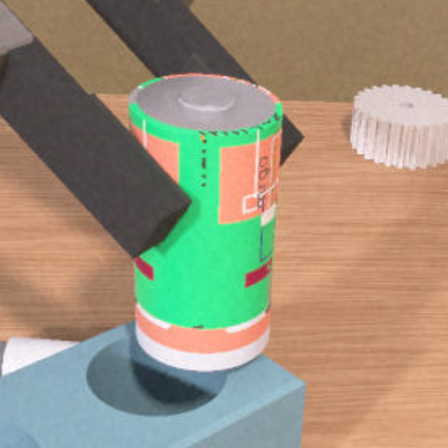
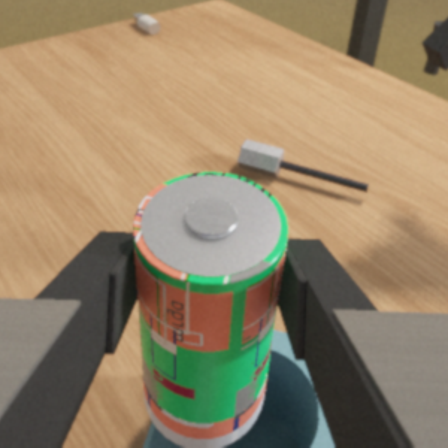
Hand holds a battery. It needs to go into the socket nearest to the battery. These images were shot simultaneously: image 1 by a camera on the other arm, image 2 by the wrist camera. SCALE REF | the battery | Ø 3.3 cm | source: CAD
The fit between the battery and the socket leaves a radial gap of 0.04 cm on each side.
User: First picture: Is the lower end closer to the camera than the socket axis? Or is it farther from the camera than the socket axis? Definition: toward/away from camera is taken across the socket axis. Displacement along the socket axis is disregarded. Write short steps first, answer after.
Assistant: The first picture: lower end at [203, 332], socket at [157, 372]
The second picture: lower end at [204, 383], socket at [257, 404]
Let g be the gap along the axis, d the offset away from the first picture's camera, and s the offset to the right in the first picture
s ≈ 11.1 mm
In the first picture it looks 9.9 mm out along the axis: 0.8 g + 0.61 d - 0.02 s = 9.9
In the second picture it looks 1.8 mm out along the axis: 0.48 g - 0.66 d + 0.57 s = 1.8
Solving: g = 4.8 mm, d = 10.3 mm
Final answer: farther
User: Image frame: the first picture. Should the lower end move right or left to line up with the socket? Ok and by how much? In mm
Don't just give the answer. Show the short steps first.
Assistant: Lower end at [203, 332], socket at [157, 372]
Gap along the axis ≈ 4.8 mm
Pushed straight in, it lands at [203, 348]
Its miss has a component of 45.5 px right
Scale that way ≈ 4.08 px/mm
Offset = 45.5 / 4.08 = 11.2 mm
Final answer: 11.2 mm left
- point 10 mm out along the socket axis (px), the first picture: [157, 339]
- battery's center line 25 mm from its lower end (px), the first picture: [204, 246]
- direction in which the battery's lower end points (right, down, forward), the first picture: [-0.12, 0.79, 0.60]
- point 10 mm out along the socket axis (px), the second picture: [260, 383]
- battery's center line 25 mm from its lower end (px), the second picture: [206, 326]
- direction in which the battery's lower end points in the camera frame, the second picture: [-0.05, 0.87, 0.50]
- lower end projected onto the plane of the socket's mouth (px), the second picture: [203, 393]
